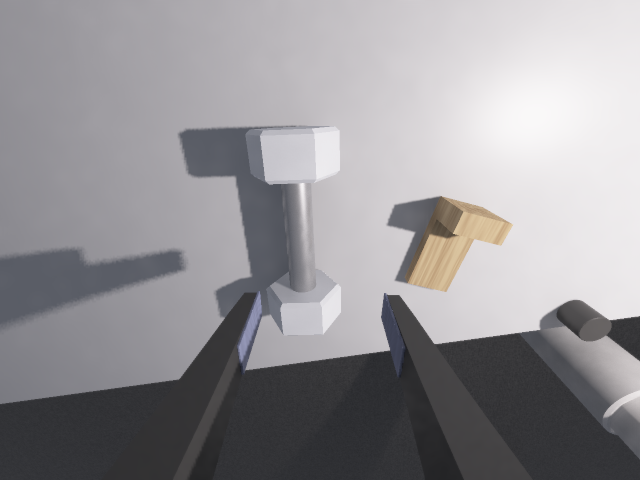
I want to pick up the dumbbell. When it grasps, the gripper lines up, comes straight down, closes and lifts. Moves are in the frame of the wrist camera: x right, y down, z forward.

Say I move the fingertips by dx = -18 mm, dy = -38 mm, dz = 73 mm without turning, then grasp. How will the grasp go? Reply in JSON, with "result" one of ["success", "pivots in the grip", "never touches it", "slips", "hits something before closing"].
{"result": "never touches it"}

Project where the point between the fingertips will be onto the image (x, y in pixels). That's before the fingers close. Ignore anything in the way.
(298, 235)

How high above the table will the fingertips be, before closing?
45 mm

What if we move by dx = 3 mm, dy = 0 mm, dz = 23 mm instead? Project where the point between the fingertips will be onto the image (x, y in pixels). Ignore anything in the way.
(326, 295)

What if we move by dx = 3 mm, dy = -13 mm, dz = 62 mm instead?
(324, 267)
